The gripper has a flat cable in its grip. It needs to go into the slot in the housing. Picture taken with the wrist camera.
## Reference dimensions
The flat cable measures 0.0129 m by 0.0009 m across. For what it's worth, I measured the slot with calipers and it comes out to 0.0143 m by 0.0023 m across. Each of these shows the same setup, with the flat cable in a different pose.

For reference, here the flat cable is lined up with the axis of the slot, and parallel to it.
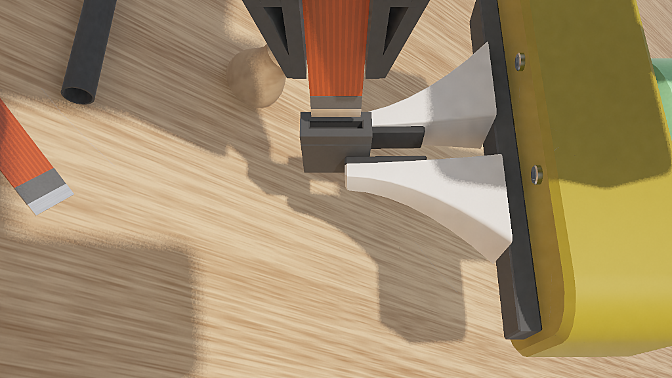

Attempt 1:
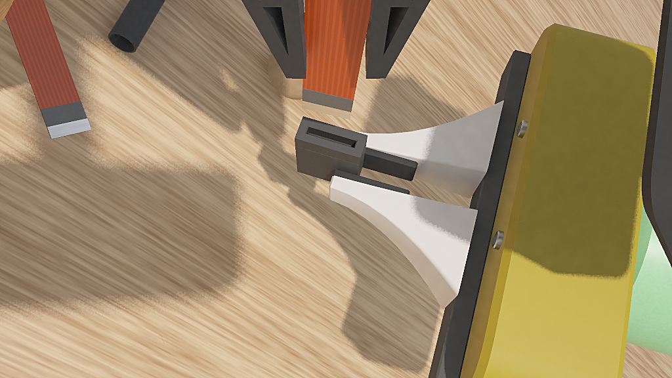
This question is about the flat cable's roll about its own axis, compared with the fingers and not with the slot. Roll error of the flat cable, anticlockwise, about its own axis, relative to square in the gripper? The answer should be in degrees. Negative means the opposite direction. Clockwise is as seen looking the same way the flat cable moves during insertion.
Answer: -12.8

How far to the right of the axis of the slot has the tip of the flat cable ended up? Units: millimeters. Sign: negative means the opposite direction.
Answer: -1.7

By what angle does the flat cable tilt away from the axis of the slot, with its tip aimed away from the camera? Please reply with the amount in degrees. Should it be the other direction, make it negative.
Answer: 0.9

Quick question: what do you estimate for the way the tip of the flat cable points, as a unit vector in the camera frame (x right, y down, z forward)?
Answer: [-0.07, 0.36, 0.93]

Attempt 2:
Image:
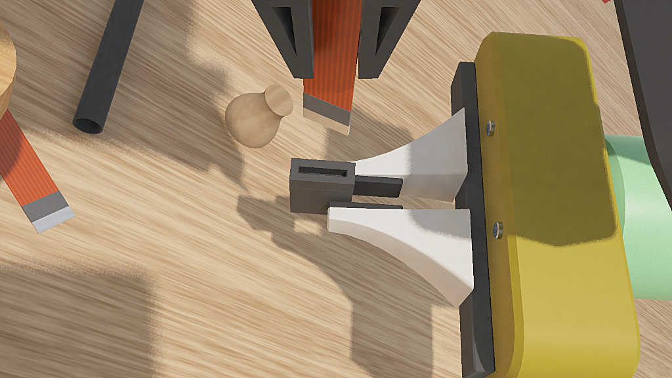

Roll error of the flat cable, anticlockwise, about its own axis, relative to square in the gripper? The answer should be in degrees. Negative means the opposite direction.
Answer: -25.9

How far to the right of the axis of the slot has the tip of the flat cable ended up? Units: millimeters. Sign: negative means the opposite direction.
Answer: 0.0

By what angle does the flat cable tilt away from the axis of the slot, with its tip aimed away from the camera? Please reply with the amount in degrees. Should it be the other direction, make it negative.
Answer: -2.9

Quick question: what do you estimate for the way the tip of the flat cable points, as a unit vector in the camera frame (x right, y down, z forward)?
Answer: [-0.05, 0.49, 0.87]

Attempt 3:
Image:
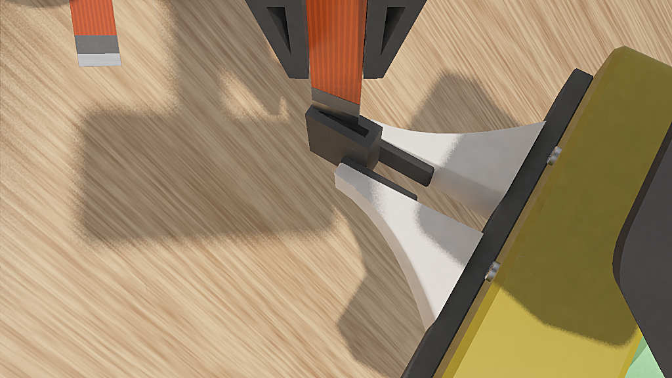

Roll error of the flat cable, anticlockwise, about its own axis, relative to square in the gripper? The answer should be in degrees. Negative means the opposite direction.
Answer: -23.6

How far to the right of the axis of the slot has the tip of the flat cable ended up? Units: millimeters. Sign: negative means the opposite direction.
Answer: -2.1

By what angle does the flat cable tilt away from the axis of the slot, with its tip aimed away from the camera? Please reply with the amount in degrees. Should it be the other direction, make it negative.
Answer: -2.2

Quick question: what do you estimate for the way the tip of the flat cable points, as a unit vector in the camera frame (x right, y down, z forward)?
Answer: [0.00, 0.38, 0.92]

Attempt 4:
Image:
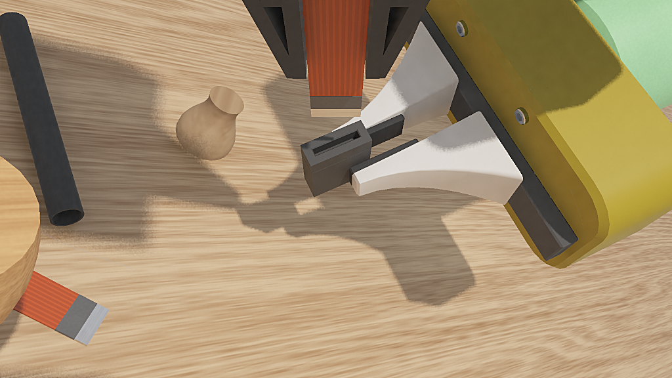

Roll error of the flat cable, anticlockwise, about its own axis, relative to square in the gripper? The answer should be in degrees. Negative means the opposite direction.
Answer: 0.0

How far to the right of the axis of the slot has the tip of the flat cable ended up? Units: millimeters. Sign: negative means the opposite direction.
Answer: -0.1

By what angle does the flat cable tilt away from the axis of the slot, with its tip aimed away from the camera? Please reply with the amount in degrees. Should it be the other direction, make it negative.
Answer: 0.0

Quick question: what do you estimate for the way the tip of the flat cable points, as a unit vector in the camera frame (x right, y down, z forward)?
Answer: [0.00, 0.38, 0.92]

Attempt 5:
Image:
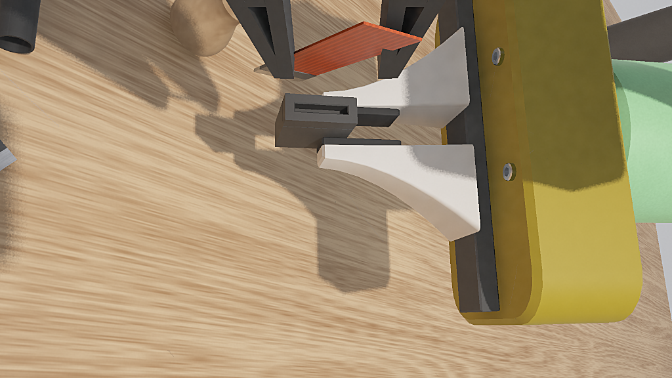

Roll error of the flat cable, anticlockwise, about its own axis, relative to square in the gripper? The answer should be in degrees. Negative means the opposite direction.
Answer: -6.4

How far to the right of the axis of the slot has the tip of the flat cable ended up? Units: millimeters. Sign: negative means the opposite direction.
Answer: -14.0

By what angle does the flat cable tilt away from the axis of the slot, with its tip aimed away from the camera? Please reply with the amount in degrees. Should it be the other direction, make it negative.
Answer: 6.8

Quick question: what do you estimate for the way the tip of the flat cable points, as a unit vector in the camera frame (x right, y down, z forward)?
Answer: [-0.49, -0.02, 0.87]

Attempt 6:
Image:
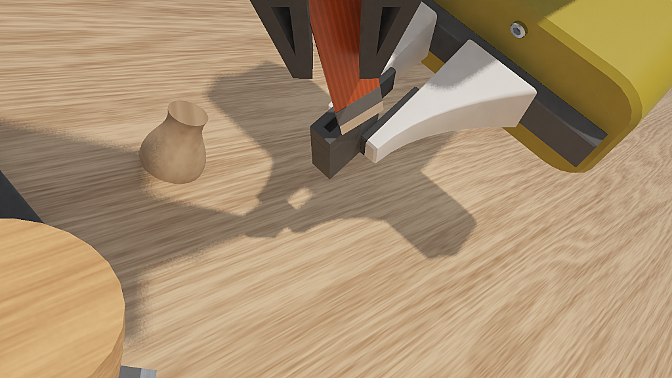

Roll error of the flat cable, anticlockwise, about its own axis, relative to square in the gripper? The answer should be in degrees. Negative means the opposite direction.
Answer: 31.3

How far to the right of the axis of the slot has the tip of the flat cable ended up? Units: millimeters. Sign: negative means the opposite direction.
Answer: 4.4

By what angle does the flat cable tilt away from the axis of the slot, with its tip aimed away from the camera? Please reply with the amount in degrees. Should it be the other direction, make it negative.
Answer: -4.6

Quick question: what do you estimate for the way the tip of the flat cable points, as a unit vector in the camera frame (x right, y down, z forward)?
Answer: [0.16, 0.45, 0.88]

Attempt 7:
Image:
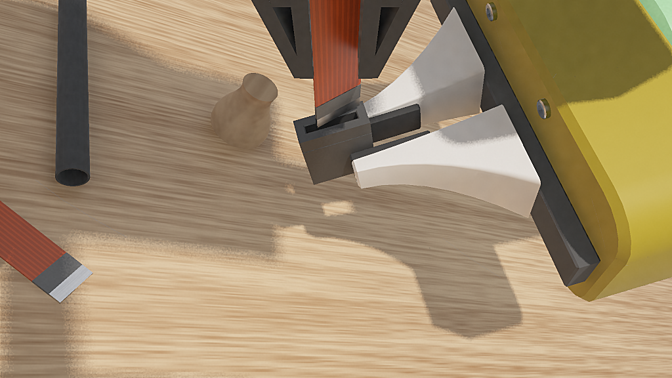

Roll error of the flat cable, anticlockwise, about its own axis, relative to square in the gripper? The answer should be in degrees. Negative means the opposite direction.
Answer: 31.5

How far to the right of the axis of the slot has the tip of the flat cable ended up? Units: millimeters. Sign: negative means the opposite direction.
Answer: 2.1

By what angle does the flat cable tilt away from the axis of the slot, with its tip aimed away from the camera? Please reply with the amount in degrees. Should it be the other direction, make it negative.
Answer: 5.9

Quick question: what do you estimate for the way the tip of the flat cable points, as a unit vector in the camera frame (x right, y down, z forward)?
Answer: [0.00, 0.38, 0.92]
